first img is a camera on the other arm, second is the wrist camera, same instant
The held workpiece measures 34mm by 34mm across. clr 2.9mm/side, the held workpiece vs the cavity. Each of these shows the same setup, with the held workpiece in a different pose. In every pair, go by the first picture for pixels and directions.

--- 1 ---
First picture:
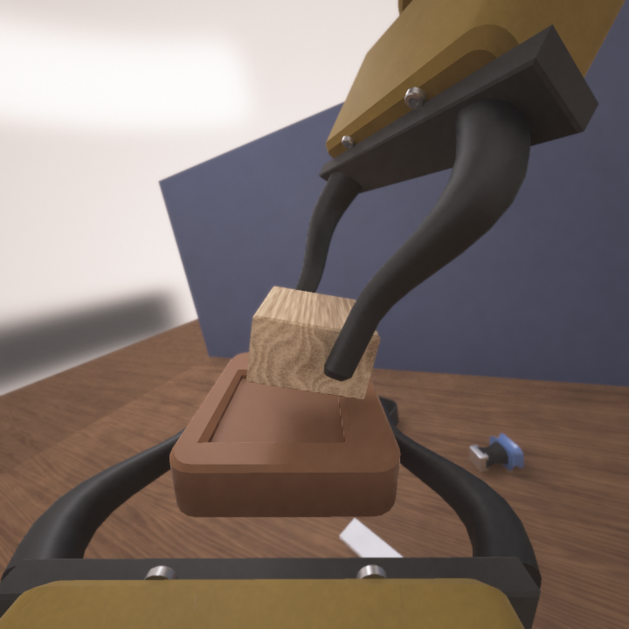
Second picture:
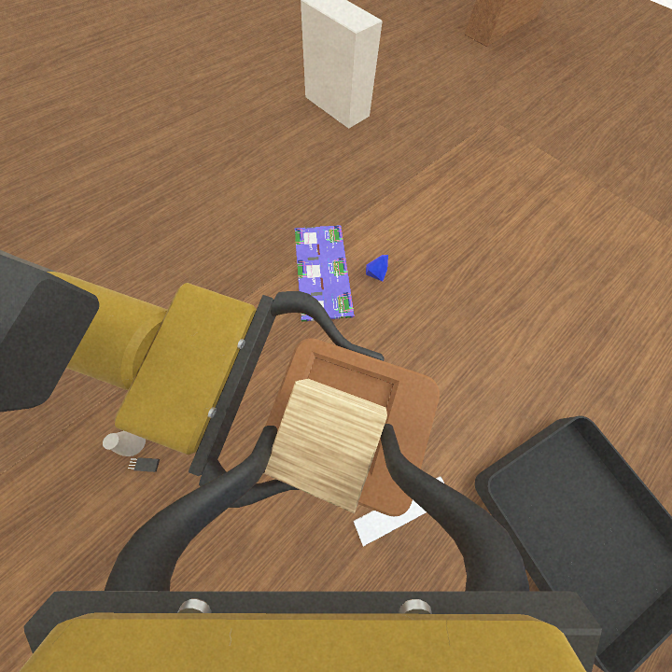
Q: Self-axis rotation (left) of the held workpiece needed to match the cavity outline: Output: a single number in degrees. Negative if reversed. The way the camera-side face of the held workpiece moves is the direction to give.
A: -1

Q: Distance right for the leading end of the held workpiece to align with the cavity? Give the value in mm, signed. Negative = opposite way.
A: -9
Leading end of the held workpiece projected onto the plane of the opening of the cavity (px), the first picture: [307, 398]

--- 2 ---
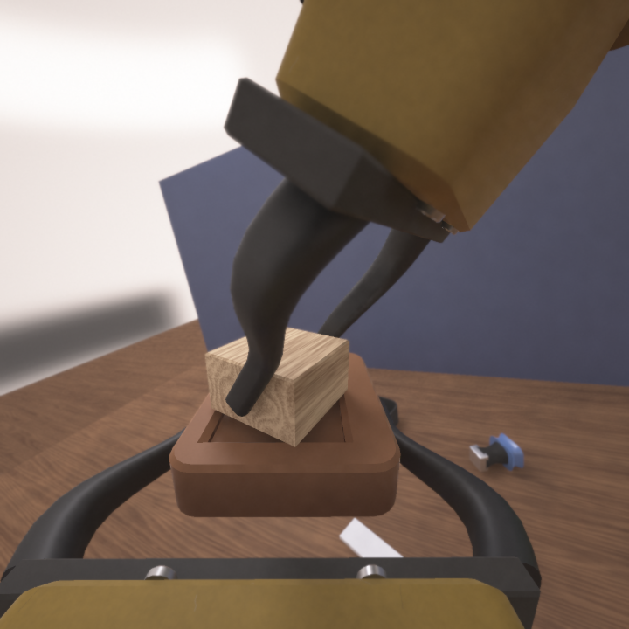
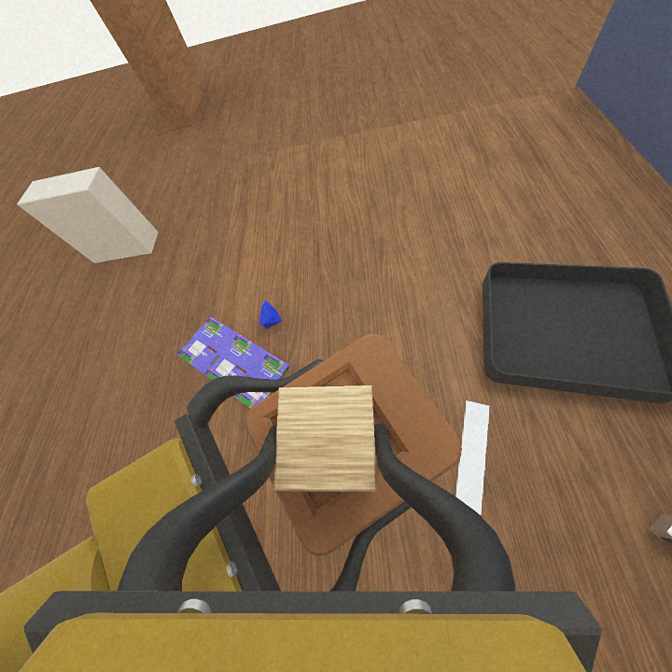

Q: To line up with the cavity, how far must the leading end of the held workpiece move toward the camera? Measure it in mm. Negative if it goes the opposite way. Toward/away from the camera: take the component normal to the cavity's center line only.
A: -1

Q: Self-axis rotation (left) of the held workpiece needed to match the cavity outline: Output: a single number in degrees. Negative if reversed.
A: -31

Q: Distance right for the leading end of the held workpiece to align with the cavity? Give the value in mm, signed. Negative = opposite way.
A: 0
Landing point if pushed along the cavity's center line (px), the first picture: [283, 400]

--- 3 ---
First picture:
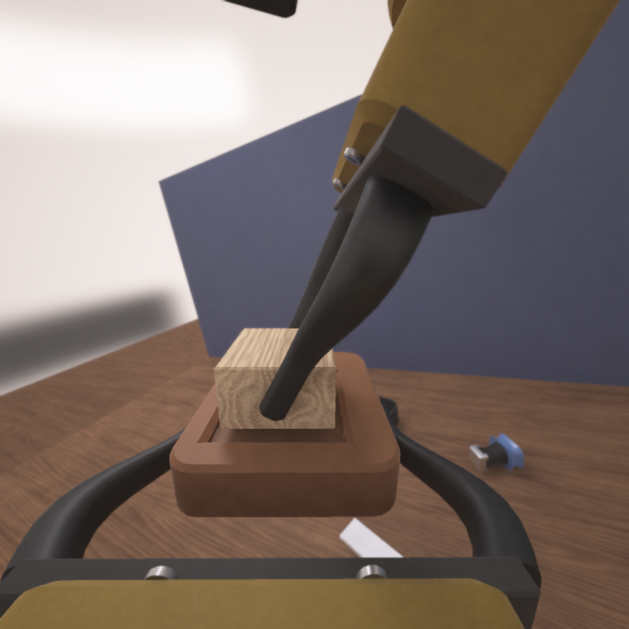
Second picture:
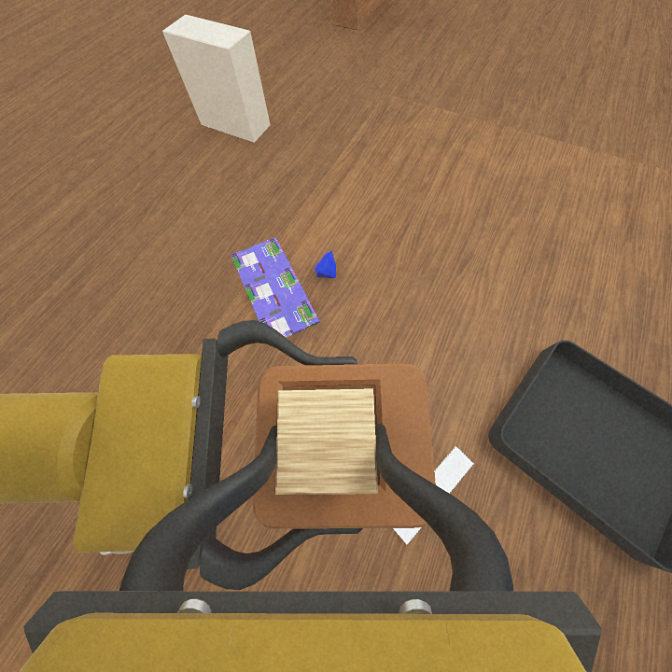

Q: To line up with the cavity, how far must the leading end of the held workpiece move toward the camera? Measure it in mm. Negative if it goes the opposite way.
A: 0

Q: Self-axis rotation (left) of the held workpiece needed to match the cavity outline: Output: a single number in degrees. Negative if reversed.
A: 0

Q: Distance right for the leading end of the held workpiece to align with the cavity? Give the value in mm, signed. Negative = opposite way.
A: 0
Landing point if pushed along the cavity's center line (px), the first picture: [283, 398]

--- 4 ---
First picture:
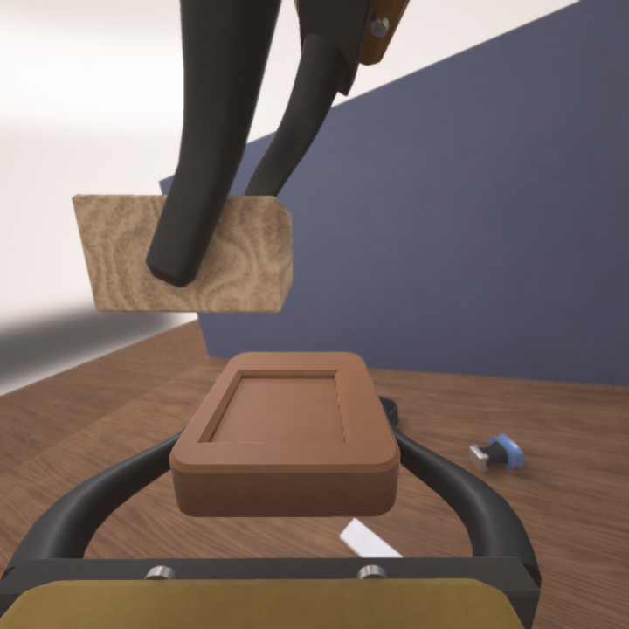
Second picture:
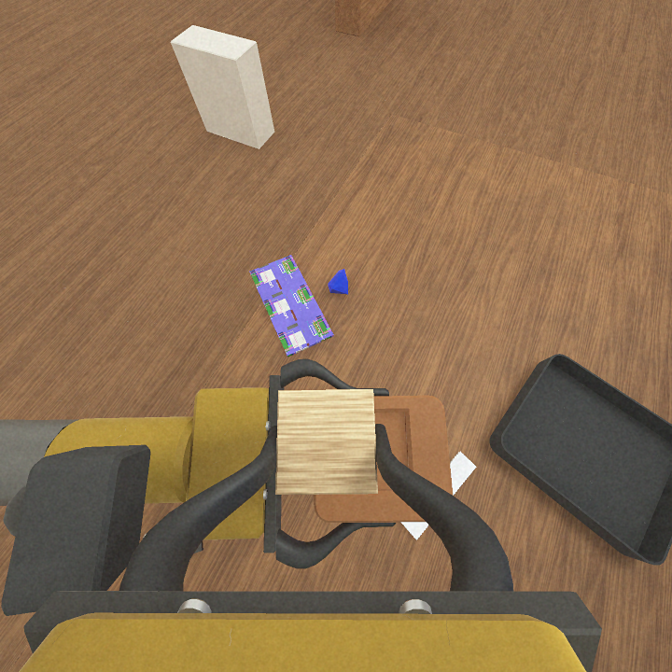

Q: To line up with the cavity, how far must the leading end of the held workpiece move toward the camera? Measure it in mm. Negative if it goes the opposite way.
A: -17

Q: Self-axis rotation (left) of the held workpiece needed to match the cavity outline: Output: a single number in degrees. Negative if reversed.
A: 0

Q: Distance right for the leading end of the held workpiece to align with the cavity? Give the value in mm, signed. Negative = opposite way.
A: 17
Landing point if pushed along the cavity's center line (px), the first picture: [232, 437]
